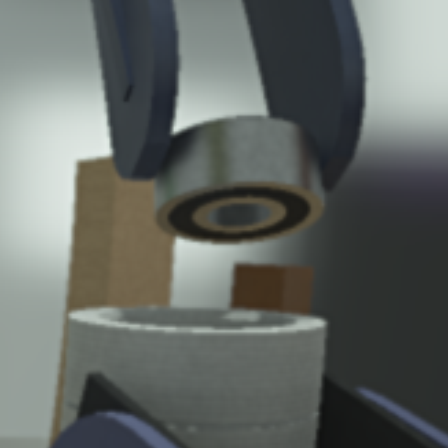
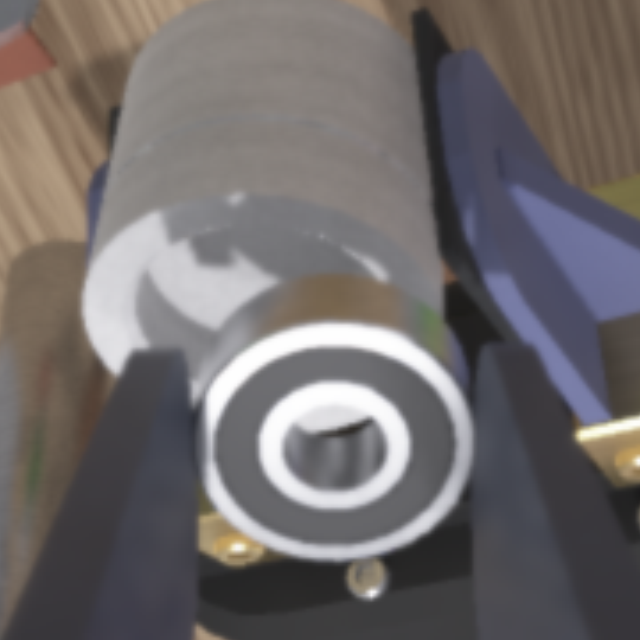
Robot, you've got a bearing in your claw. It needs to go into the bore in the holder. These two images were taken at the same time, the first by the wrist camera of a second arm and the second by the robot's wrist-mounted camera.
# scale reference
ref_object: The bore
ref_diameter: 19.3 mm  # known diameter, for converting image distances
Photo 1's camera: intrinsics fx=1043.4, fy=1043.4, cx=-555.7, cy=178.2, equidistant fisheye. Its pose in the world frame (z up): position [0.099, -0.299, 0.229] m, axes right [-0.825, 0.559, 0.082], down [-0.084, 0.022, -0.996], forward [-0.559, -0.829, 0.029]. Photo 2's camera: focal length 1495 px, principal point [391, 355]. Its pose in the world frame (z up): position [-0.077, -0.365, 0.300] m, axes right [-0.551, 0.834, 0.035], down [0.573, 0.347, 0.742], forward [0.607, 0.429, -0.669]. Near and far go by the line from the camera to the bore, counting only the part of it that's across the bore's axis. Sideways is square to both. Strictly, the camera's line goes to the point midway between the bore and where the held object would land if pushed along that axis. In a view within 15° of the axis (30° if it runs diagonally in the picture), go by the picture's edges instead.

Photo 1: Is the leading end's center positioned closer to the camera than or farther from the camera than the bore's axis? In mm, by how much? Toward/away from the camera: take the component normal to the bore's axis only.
Farther, 5.8 mm
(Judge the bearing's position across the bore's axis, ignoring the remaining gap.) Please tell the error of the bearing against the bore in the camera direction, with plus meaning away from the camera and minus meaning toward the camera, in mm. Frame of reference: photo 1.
+5.8 mm
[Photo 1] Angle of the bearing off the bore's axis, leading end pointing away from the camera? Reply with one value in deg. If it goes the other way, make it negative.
-19
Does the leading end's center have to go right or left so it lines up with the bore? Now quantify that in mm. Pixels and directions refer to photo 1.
Left, 4.1 mm
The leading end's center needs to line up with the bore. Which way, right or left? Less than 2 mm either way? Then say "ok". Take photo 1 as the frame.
Left
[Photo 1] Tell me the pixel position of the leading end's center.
[239, 215]
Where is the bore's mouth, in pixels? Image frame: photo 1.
[197, 318]
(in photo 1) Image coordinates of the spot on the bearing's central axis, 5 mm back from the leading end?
[236, 168]
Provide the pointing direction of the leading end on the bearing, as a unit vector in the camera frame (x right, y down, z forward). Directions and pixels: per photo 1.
[-0.20, 0.93, -0.31]
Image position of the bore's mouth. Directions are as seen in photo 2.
[263, 325]
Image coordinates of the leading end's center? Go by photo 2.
[334, 394]
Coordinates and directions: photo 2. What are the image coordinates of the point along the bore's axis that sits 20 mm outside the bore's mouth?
[240, 551]
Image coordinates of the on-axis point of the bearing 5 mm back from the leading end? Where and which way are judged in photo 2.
[334, 434]
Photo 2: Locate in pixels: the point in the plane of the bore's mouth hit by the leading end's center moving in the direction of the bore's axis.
[340, 289]
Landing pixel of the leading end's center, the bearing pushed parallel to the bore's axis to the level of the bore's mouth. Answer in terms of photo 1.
[235, 314]
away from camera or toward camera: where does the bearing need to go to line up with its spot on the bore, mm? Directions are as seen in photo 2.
away from camera, 4.6 mm
